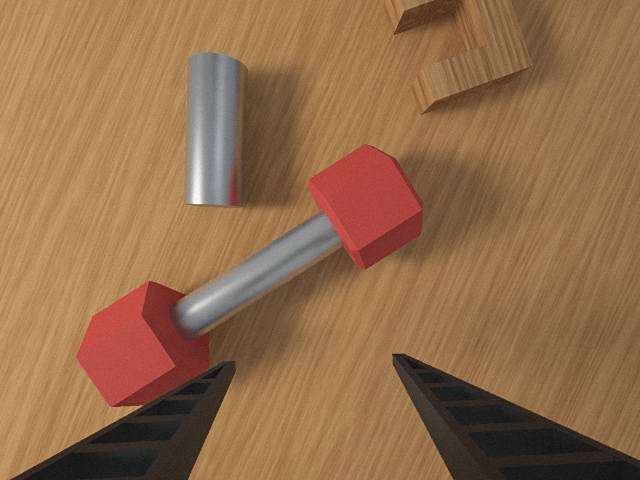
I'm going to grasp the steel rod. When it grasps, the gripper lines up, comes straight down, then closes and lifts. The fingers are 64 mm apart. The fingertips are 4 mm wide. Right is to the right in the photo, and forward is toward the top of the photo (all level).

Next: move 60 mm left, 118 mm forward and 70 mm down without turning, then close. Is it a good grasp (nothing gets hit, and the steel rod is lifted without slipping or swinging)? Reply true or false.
true

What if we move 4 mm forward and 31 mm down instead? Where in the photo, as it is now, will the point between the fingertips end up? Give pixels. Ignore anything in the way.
(313, 330)

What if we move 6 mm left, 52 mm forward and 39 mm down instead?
(302, 233)

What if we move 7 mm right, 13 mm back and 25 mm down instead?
(329, 368)

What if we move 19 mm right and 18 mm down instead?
(355, 346)

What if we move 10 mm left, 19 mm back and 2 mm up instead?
(289, 410)

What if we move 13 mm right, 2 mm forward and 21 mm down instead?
(342, 341)

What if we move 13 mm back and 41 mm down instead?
(313, 355)

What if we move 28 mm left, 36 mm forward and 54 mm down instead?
(263, 260)
